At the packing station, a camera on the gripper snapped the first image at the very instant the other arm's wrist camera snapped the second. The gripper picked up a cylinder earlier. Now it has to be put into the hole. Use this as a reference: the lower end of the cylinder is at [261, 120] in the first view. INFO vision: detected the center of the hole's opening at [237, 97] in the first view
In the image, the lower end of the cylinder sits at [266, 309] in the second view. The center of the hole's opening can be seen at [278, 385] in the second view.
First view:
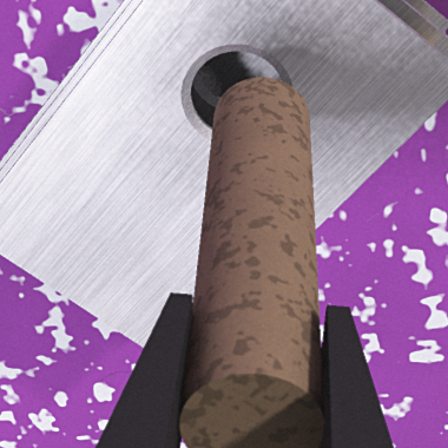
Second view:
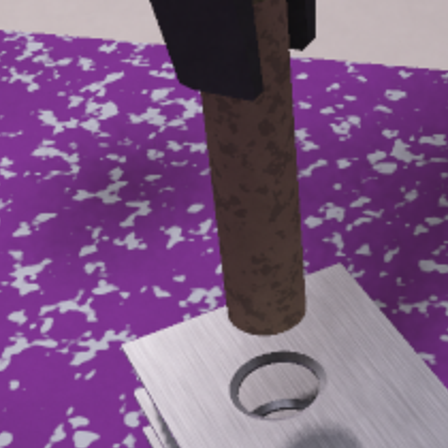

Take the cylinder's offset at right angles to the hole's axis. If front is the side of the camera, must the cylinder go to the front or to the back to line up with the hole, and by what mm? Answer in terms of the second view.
To the front, 7 mm.
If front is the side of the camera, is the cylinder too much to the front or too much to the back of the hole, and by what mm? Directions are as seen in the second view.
Too much to the back, 7 mm.
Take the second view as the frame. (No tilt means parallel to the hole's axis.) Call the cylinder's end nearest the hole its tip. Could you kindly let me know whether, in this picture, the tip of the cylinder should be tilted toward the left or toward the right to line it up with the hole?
The tip should be tilted toward the right.
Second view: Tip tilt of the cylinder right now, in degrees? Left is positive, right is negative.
+2.2°
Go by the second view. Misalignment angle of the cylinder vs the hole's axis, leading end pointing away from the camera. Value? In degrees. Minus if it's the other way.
0.4
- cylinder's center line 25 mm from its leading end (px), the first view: [259, 187]
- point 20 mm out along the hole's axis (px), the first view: [232, 139]
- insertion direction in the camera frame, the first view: [0.09, -0.52, 0.85]
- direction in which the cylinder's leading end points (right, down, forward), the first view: [0.07, -0.56, 0.83]
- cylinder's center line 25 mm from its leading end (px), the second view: [259, 226]
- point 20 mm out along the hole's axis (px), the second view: [269, 324]
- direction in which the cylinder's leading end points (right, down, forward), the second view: [0.00, 0.75, 0.66]
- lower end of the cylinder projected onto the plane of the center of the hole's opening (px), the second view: [275, 366]
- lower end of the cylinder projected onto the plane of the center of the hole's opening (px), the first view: [264, 81]
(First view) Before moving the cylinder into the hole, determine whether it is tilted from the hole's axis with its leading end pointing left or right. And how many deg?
left, 1.0°
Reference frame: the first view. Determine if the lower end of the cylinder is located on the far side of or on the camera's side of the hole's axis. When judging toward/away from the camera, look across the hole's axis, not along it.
camera's side
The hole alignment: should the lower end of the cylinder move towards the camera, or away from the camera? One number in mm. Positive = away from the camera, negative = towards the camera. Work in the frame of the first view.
4
